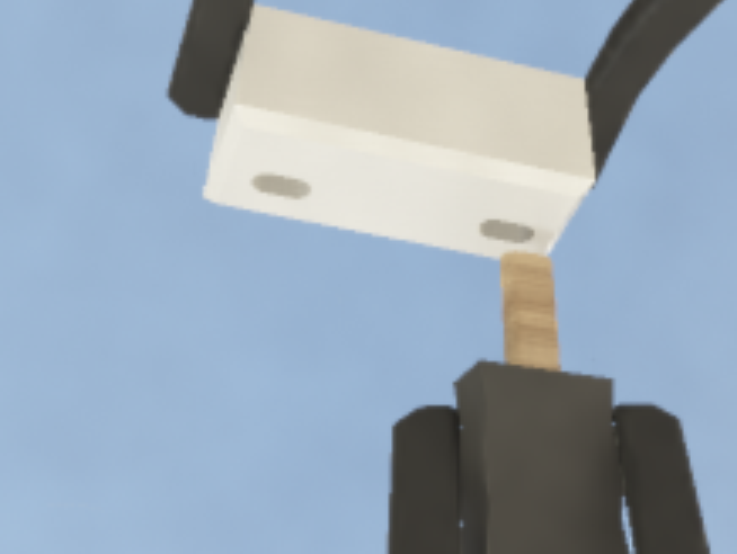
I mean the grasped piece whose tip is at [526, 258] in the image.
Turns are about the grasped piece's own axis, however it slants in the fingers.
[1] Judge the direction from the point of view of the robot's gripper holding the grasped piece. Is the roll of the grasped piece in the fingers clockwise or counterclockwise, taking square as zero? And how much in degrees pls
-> Clockwise, 23°

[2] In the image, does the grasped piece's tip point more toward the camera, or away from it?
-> Away

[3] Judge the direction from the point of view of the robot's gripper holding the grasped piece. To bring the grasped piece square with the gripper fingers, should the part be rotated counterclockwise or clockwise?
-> Counterclockwise

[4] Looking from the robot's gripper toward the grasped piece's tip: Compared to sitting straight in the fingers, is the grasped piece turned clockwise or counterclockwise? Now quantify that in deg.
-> Clockwise, 23°

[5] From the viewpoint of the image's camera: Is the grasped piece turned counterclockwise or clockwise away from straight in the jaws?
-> Clockwise
